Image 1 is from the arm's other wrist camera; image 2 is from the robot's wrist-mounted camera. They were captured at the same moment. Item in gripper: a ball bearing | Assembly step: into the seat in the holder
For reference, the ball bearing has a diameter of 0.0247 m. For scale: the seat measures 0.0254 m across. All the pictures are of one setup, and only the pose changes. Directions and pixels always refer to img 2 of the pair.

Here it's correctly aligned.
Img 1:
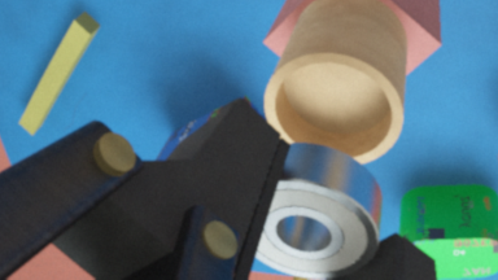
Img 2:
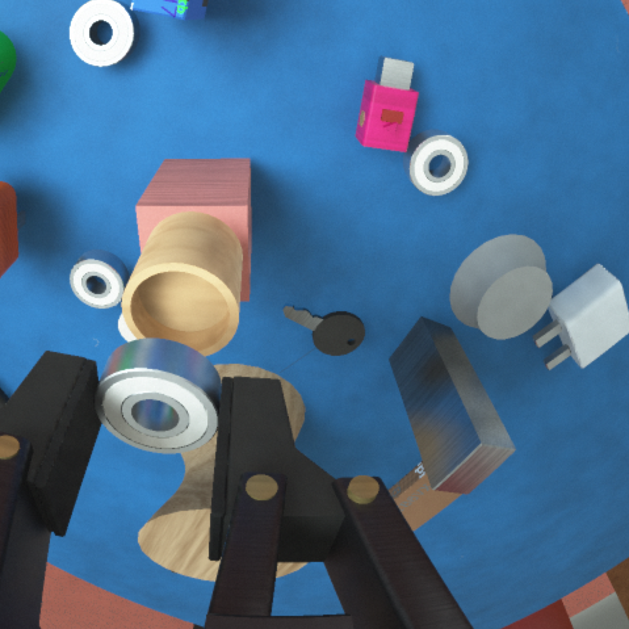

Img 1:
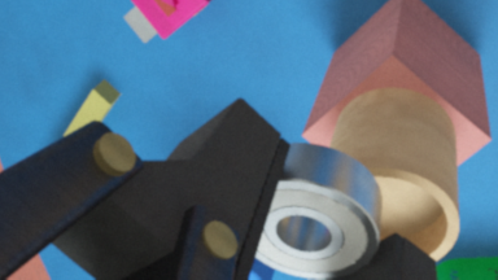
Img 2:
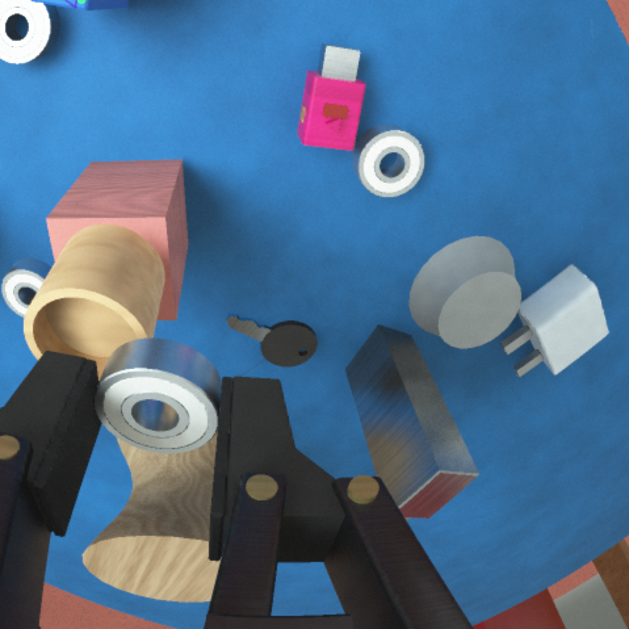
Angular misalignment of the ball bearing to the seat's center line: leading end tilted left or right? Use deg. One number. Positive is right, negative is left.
3
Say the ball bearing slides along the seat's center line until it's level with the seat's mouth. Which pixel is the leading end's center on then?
(167, 354)
